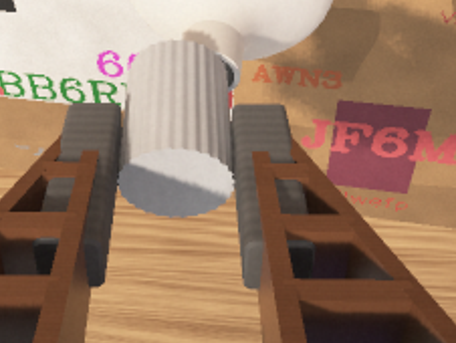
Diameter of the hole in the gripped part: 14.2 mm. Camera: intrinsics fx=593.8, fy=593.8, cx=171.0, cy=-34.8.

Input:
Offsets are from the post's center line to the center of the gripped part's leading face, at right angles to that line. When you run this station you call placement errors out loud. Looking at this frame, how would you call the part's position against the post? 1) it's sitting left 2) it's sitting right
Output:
1

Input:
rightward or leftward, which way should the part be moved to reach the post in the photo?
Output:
rightward

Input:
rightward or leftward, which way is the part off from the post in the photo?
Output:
leftward

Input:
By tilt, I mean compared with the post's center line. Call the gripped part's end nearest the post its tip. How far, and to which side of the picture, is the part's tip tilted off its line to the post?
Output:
9° to the left
